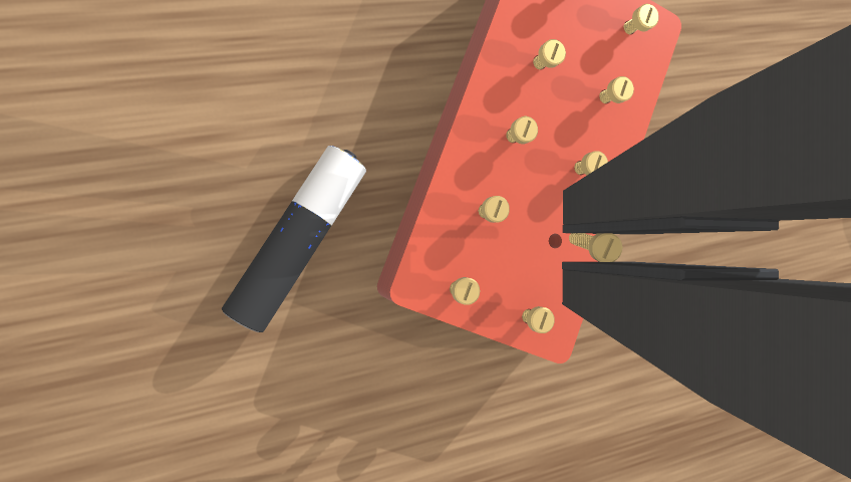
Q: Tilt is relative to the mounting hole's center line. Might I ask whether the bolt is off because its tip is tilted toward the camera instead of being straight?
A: No
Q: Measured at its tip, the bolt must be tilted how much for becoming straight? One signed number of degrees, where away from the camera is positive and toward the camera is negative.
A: -11.8°
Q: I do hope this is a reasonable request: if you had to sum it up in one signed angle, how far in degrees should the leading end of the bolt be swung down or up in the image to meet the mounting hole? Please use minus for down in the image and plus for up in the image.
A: -6.6°
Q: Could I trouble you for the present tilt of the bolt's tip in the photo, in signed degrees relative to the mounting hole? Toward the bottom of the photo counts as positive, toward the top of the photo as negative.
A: -6.6°
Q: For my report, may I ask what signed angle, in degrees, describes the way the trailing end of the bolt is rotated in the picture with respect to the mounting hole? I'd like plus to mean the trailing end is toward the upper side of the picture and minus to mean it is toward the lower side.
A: -6.6°
